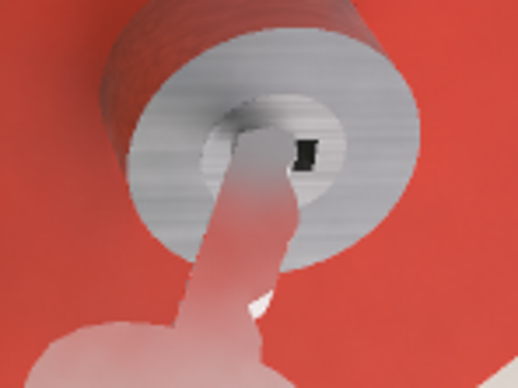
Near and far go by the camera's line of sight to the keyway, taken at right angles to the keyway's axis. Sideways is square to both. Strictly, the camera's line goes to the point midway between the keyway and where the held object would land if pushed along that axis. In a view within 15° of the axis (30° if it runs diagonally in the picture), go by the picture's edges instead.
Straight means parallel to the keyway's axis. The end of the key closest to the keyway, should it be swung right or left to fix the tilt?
It should be swung left.
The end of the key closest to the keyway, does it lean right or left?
It leans right.
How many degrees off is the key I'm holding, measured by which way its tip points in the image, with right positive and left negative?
21.1°
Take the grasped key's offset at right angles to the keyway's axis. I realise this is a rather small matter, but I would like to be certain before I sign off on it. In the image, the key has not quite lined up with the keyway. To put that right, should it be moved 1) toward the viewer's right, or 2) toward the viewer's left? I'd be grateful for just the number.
2
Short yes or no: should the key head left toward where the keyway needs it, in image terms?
Yes
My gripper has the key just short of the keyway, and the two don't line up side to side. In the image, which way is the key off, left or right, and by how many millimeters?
Right, 1.0 mm
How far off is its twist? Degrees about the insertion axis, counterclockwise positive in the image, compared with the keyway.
-11.0
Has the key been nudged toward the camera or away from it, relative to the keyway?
Toward it
